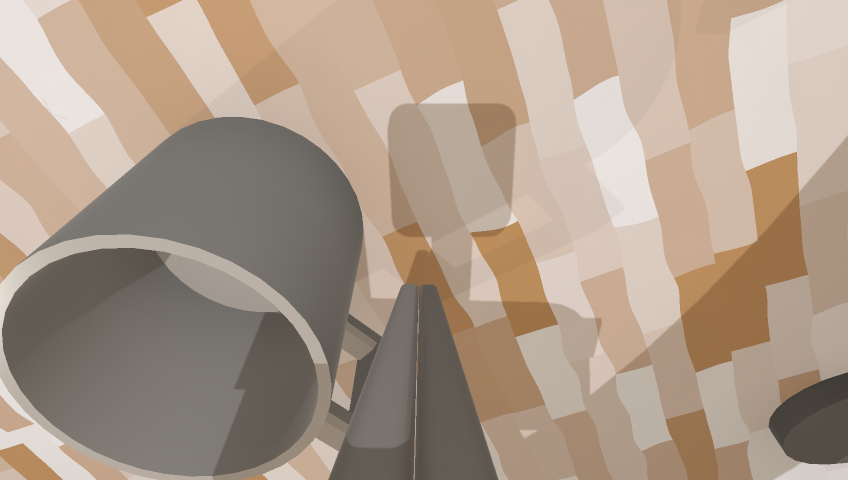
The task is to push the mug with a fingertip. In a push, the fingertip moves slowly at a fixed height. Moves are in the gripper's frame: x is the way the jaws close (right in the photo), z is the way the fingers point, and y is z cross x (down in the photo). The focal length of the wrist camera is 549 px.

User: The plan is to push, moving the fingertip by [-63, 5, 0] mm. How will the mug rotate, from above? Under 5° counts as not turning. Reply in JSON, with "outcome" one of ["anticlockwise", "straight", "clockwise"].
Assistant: {"outcome": "anticlockwise"}

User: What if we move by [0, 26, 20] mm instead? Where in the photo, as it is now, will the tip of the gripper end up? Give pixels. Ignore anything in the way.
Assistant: [419, 326]

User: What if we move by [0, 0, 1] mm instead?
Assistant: [418, 295]

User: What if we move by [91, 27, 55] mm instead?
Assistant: [661, 274]
